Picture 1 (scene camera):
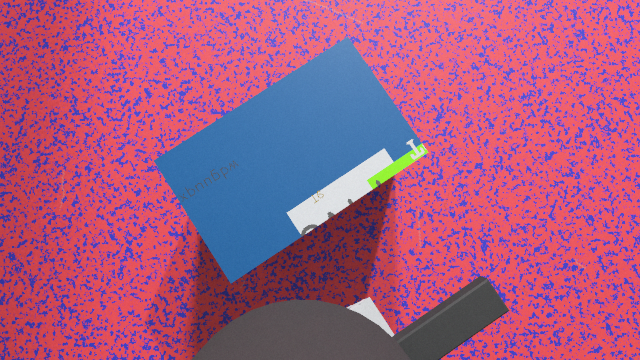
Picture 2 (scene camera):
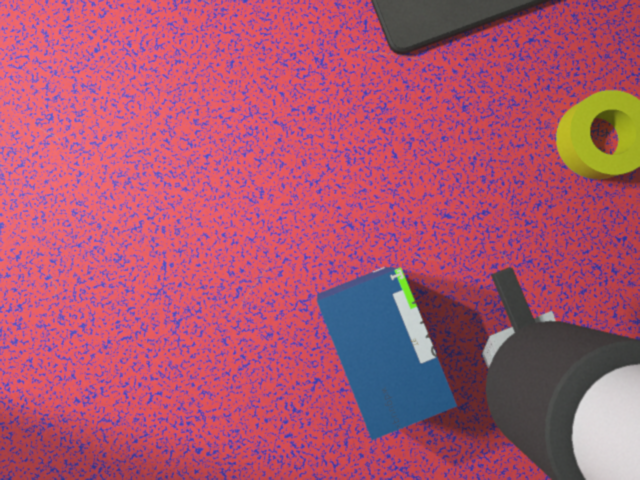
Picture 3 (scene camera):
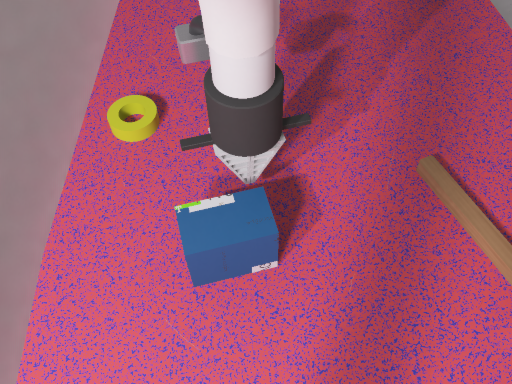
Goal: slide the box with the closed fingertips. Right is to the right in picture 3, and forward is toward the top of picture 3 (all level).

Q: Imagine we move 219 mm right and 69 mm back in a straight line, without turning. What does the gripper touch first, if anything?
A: Nothing
